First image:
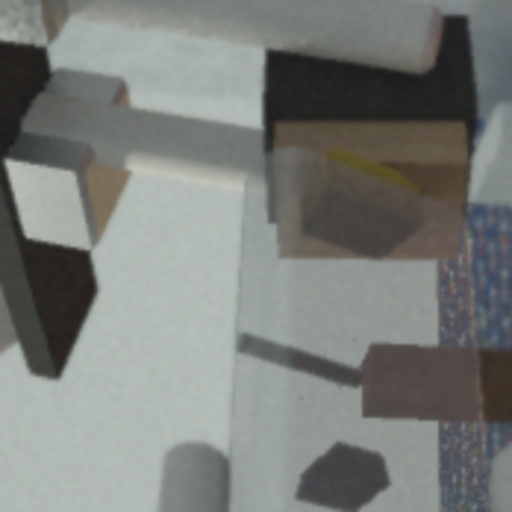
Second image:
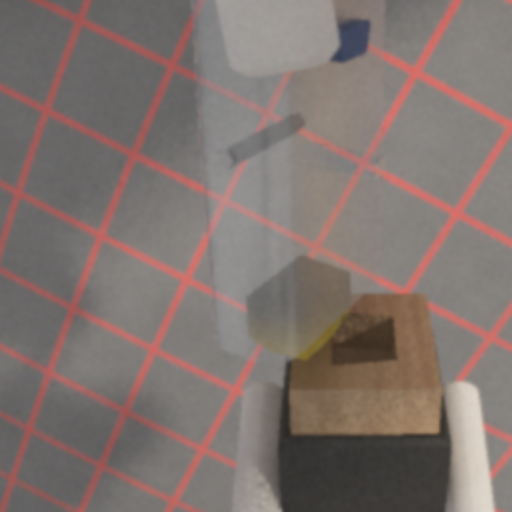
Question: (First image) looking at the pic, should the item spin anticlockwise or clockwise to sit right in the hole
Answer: anticlockwise

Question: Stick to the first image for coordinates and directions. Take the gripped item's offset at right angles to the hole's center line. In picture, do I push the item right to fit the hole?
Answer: Yes

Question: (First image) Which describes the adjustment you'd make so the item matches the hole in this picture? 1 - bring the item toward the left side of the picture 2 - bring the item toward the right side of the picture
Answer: 2

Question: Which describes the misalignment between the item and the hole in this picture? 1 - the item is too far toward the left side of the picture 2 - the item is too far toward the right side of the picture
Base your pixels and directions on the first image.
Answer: 1

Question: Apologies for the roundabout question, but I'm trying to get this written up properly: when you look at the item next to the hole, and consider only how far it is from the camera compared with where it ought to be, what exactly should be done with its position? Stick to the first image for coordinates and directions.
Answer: Move it farther from the camera

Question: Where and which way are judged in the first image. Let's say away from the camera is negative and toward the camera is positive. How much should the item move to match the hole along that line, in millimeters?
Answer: -7.2 mm

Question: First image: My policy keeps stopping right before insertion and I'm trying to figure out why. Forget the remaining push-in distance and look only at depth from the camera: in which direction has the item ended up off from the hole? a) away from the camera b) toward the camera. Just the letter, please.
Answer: b
